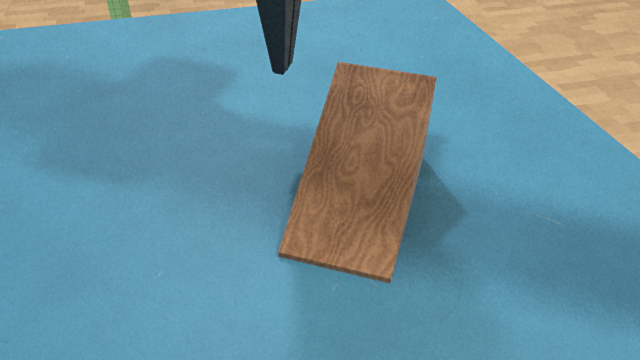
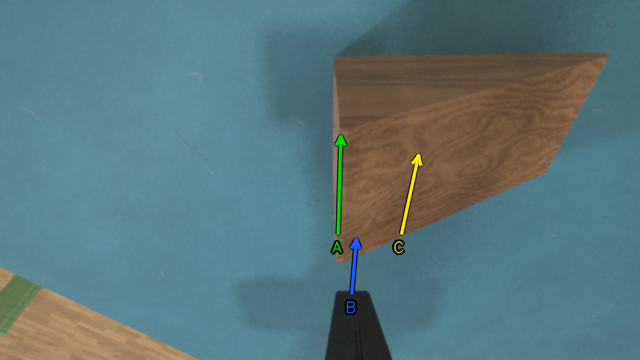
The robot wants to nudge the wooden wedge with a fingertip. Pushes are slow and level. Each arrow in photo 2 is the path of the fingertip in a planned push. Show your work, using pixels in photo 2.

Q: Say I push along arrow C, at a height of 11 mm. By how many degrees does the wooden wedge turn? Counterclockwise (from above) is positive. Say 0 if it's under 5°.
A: Center of mass: (426, 142)
Path: (401, 233) to (418, 155)
The line of the push goes through the center of mass.
That leaves almost no lever to turn it.
Answer: 0
